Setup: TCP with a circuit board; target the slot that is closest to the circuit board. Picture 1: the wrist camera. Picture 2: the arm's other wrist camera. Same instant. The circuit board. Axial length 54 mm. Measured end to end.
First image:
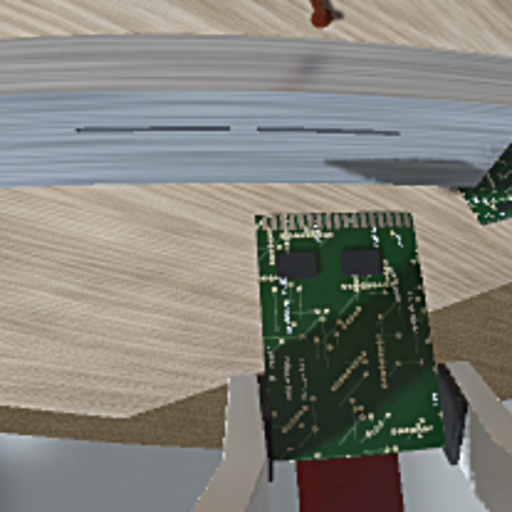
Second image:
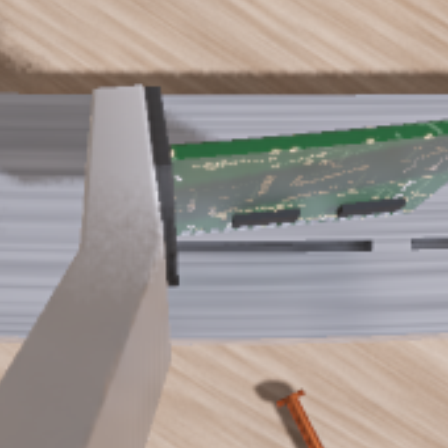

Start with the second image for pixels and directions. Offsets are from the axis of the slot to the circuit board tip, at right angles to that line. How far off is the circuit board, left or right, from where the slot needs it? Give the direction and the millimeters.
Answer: 1.8 mm right
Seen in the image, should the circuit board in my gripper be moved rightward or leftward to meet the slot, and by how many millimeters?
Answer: Leftward, 1.8 mm
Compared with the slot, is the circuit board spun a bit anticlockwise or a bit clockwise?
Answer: anticlockwise
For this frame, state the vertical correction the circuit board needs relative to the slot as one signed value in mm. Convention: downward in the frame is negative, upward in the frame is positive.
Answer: -0.7 mm
